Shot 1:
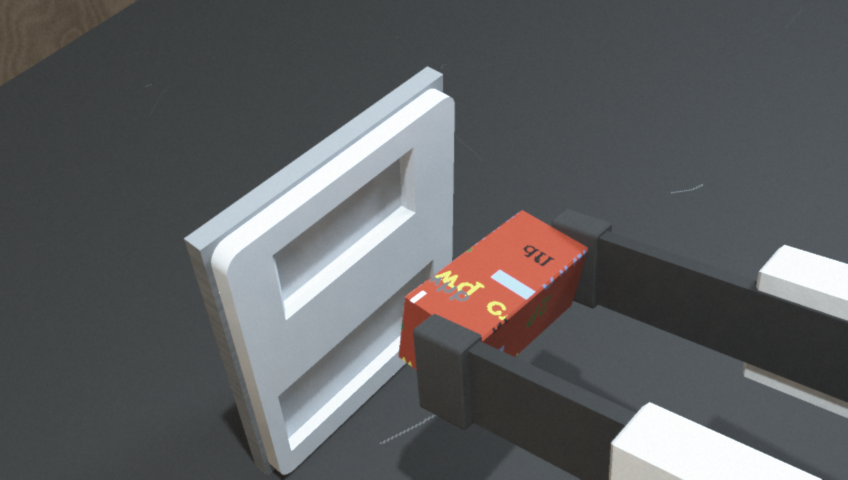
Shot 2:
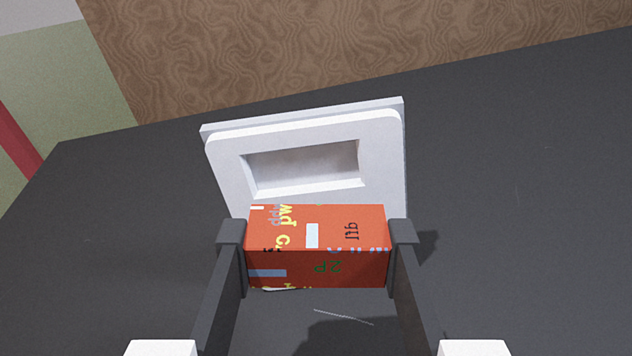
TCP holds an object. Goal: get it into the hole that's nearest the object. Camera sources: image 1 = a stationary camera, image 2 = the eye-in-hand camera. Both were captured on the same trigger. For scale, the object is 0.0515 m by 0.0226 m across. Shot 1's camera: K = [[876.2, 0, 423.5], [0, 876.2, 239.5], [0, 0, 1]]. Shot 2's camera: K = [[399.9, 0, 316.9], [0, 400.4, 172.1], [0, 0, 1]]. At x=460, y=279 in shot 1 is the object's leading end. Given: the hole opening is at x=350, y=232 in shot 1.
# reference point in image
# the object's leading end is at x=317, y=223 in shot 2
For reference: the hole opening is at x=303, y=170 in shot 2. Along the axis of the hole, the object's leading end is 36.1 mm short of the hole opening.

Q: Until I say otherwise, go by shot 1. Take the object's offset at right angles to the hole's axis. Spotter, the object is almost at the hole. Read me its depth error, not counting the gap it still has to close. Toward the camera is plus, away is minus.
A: -4.0 mm

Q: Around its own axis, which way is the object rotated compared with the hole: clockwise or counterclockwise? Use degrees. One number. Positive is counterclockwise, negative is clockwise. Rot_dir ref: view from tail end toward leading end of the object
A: -9

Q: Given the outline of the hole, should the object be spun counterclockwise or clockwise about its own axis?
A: counterclockwise

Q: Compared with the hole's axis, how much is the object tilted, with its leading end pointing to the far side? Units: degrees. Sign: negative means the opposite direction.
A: 0

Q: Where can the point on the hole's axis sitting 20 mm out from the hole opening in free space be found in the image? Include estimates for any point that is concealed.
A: x=401, y=265

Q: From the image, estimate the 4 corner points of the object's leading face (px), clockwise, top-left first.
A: x=404, y=296, x=519, y=211, x=507, y=266, x=398, y=353

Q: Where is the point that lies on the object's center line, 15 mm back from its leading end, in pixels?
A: x=503, y=307

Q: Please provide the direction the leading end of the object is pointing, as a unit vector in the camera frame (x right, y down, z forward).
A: [-0.76, -0.48, 0.44]

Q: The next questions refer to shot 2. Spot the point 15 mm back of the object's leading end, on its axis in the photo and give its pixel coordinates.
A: x=317, y=251

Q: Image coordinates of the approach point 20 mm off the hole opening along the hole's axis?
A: x=302, y=198

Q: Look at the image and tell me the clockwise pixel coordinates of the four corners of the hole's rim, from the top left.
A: x=243, y=157, x=355, y=142, x=360, y=183, x=256, y=195

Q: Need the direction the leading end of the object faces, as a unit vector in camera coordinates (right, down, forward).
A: [0.00, -0.62, 0.79]

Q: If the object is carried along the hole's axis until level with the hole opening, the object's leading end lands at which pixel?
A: x=317, y=169

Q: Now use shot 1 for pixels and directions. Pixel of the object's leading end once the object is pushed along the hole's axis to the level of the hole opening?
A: x=366, y=220
